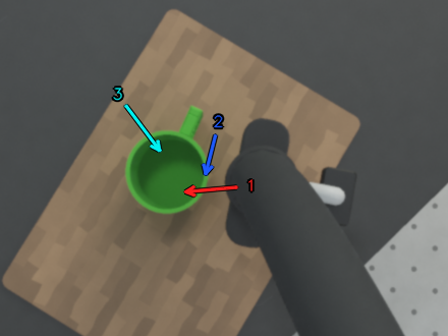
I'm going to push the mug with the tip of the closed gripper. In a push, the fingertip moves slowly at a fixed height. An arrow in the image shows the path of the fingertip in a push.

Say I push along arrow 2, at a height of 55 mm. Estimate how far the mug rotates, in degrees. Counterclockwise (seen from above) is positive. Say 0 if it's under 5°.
-29
